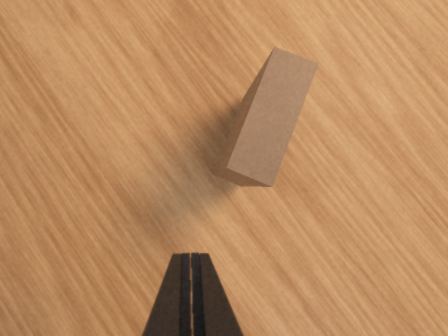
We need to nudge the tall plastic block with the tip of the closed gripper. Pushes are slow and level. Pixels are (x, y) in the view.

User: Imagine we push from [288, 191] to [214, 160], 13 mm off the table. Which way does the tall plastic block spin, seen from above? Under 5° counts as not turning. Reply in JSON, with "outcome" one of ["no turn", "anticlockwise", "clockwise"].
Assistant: {"outcome": "clockwise"}

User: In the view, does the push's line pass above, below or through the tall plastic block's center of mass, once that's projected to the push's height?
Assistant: Below it

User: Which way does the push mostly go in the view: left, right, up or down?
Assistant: left
